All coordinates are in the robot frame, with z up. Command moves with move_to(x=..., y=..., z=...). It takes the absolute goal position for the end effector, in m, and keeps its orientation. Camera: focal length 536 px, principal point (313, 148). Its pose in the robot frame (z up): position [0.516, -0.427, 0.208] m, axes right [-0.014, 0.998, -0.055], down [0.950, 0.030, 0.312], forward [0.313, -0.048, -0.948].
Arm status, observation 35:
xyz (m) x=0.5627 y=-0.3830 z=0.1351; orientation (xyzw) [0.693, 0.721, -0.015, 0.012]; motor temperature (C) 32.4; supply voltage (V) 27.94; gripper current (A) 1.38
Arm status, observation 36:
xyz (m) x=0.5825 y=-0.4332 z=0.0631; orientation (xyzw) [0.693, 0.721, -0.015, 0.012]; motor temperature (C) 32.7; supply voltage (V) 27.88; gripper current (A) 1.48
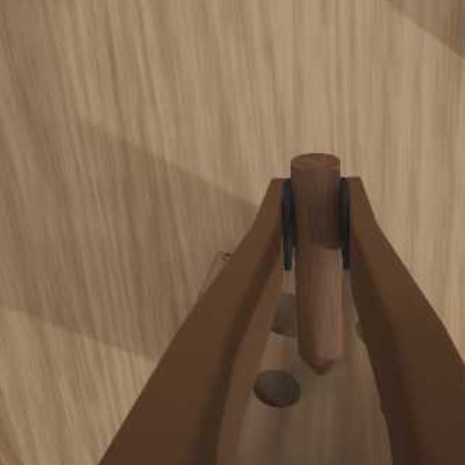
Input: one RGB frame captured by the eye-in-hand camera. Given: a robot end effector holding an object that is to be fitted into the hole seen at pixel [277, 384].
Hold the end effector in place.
move_to(x=0.5825, y=-0.4332, z=0.0631)
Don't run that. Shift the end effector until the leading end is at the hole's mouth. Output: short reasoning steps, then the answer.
Now at x=0.5825 y=-0.4332 z=0.0631
Move by x=-0.0012 y=-0.0131 z=0.0079
x: 0.5825 - 0.0012 = 0.5813
y: -0.4332 - 0.0131 = -0.4463
z: 0.0631 + 0.0079 = 0.0710
Answer: move_to(x=0.5813, y=-0.4463, z=0.0710)
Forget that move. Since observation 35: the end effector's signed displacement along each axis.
x=0.0198 y=-0.0502 z=-0.0720
